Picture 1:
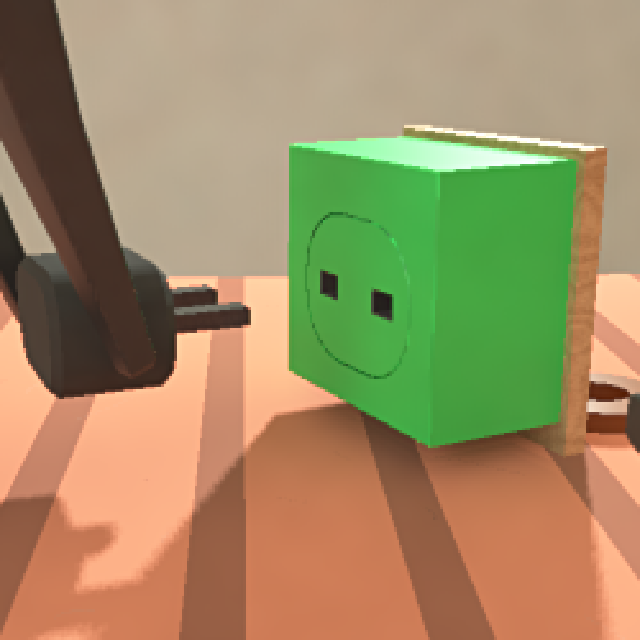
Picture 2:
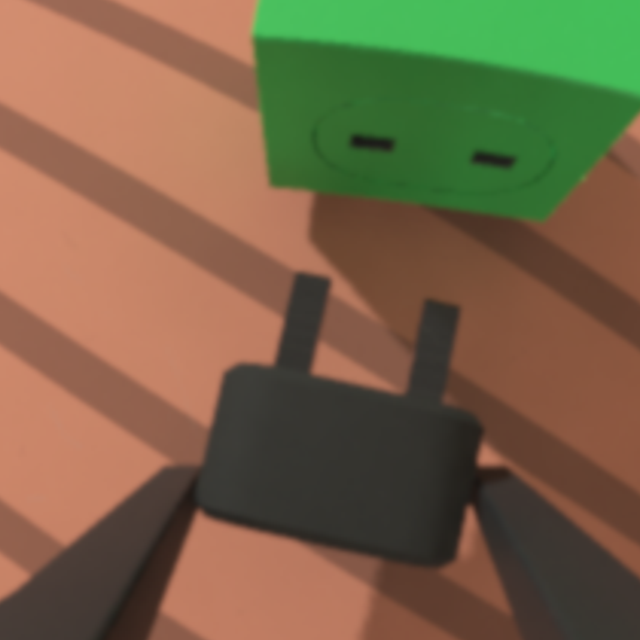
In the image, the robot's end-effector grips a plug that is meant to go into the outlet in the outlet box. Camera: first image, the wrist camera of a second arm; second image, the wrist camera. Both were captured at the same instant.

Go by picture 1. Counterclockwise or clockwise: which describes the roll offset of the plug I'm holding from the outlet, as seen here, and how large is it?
Counterclockwise, 2°.
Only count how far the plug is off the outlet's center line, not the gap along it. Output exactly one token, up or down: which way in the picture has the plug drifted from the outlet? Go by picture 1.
up
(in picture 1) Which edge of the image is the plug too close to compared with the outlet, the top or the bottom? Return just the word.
top
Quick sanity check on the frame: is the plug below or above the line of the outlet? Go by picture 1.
Above
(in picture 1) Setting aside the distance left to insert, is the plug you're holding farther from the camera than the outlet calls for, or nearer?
Farther
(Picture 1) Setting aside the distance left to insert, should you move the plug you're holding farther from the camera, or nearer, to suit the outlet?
Nearer
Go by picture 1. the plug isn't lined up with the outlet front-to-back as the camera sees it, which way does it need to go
forward, toward the camera
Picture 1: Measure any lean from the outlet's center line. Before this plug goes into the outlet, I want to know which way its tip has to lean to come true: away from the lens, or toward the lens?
Away from the lens
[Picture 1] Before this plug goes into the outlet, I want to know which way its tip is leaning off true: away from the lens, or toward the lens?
Toward the lens
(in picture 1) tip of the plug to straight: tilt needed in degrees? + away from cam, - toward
+7°
